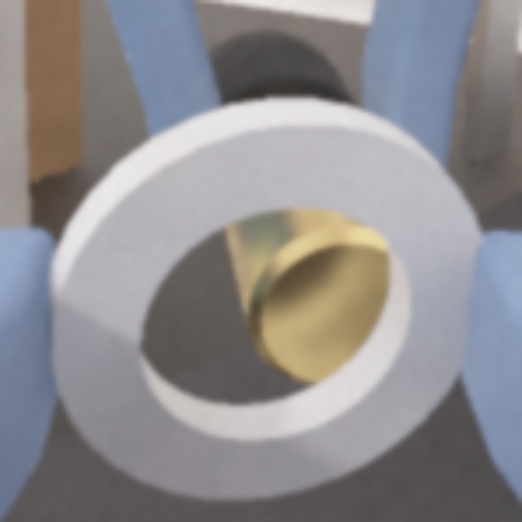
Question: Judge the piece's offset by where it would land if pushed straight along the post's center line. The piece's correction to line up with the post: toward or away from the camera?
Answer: Away

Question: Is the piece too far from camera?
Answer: No

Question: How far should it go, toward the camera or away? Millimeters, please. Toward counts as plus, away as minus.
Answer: -10.0 mm

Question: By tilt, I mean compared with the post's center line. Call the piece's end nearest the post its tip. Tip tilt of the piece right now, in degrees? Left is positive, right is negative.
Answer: +5°

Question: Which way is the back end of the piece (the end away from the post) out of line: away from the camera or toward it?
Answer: Away from the camera

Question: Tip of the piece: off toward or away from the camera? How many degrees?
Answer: Toward, 7°

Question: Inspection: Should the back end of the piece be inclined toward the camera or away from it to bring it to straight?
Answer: The back end should be inclined 7° toward the camera.

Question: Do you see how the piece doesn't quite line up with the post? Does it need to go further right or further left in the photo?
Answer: It needs to go further right.
